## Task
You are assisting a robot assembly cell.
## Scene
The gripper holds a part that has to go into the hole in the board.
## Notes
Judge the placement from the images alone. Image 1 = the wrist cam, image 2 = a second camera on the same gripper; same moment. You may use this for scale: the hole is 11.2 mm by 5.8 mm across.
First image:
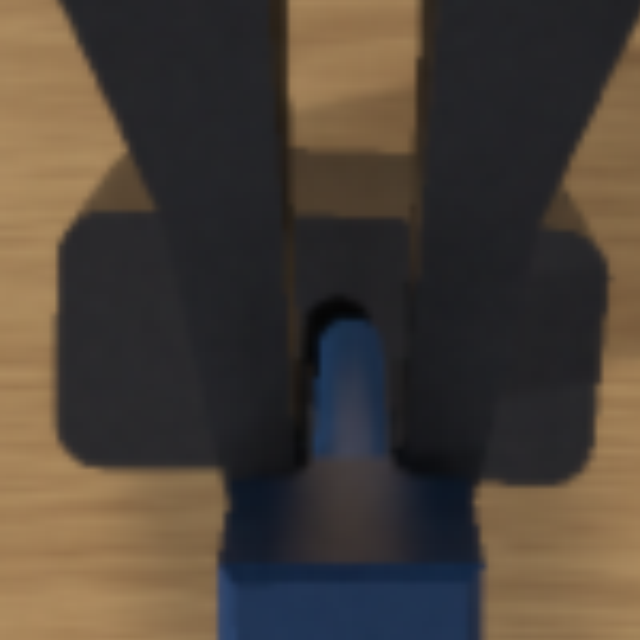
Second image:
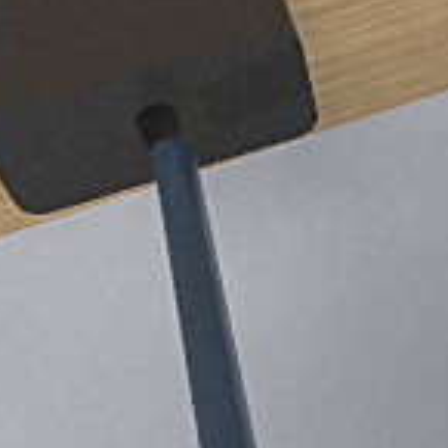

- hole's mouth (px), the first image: (337, 357)
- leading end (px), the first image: (350, 376)
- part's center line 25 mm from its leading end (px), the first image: (350, 440)
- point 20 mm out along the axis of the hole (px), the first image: (336, 404)
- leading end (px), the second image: (175, 161)
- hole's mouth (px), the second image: (161, 130)
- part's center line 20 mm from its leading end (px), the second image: (198, 283)
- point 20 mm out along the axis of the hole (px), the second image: (181, 244)
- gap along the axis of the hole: 6 mm
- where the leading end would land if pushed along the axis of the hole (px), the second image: (169, 129)
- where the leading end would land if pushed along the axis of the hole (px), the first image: (350, 362)
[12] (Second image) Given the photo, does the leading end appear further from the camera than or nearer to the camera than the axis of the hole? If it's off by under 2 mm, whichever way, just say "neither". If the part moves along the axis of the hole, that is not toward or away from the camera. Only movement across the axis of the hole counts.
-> neither
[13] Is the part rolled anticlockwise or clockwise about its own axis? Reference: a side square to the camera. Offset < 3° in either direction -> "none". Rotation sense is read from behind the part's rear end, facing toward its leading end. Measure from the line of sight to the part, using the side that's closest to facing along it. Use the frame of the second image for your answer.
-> anticlockwise
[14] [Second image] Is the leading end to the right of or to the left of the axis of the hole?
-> right
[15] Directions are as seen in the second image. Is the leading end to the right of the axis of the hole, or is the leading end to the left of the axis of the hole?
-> right
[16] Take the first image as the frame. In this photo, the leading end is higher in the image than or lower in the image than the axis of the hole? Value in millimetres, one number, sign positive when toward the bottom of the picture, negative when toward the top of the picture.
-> 1
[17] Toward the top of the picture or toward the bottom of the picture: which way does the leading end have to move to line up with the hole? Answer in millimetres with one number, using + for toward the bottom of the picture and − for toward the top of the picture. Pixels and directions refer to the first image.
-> -1
